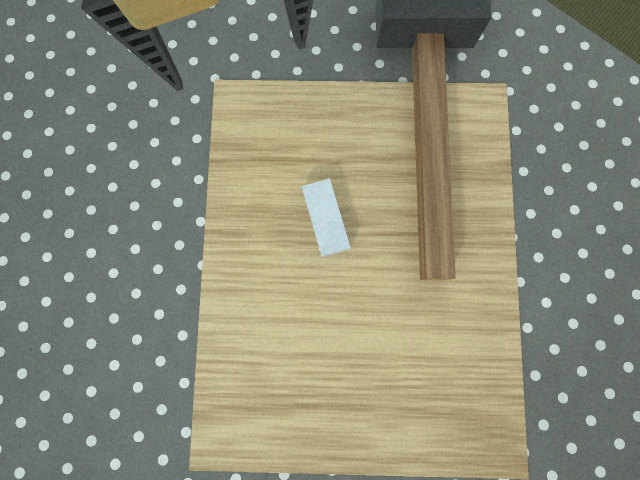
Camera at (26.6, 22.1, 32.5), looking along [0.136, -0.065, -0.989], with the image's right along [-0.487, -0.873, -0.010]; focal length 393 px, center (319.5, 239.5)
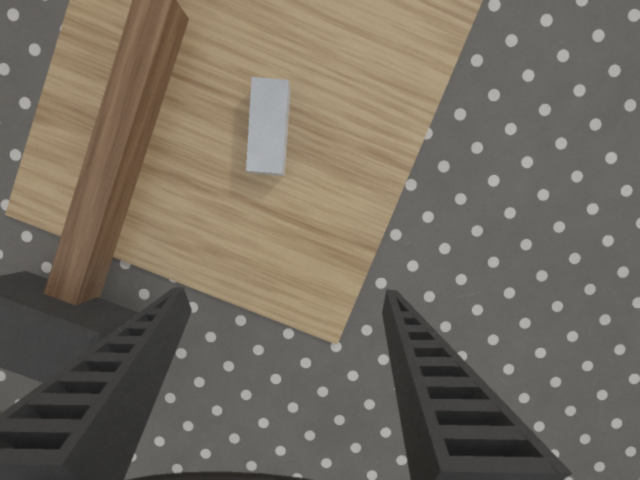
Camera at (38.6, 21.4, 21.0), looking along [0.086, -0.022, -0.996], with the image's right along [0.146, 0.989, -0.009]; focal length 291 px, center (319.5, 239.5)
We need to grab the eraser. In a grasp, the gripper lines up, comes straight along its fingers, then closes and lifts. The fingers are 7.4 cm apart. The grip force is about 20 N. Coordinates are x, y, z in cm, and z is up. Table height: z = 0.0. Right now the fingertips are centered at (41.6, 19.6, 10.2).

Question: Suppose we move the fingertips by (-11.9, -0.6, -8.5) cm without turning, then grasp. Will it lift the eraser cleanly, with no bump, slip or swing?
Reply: No
